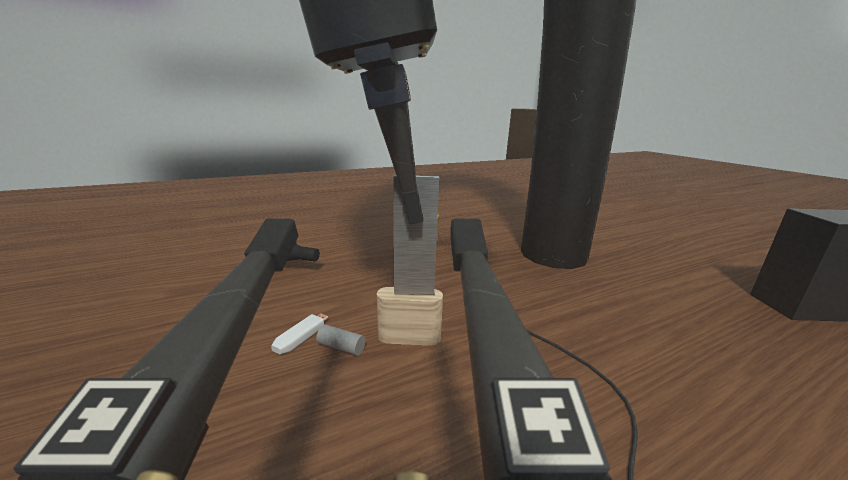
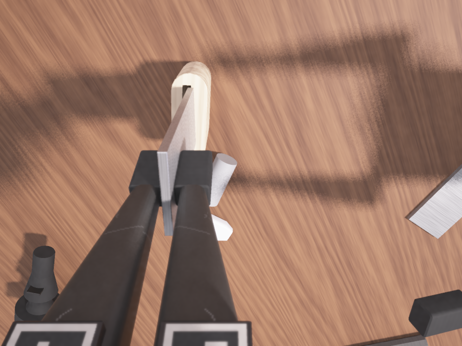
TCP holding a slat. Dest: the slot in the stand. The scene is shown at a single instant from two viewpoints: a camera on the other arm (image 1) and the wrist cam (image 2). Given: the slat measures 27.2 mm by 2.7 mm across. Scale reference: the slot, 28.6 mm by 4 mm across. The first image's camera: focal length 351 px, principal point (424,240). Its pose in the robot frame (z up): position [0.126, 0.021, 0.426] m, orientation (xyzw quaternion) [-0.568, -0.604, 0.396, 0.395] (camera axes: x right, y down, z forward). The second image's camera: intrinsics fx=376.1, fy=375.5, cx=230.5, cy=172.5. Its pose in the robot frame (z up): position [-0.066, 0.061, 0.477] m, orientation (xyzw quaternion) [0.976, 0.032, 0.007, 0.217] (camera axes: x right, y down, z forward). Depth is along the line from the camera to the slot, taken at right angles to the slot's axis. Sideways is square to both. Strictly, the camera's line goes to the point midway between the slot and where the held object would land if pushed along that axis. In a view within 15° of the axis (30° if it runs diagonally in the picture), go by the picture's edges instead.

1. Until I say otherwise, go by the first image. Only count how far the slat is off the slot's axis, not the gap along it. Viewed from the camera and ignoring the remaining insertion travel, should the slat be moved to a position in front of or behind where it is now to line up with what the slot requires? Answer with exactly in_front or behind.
behind

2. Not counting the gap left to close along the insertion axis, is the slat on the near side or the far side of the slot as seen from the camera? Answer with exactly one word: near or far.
near

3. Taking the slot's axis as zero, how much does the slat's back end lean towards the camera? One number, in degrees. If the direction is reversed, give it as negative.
0
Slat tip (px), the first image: (414,293)
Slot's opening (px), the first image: (414,292)
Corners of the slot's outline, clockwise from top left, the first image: (394,290), (435,292), (435,295), (393,293)
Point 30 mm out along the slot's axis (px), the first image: (415,253)
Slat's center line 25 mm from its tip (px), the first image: (414,260)
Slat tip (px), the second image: (192,116)
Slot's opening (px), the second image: (186,114)
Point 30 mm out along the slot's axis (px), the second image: (178,135)
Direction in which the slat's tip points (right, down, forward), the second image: [0.00, -0.42, 0.91]
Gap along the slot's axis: 1.3 mm
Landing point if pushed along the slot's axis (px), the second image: (192,115)
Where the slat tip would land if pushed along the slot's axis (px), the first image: (414,295)
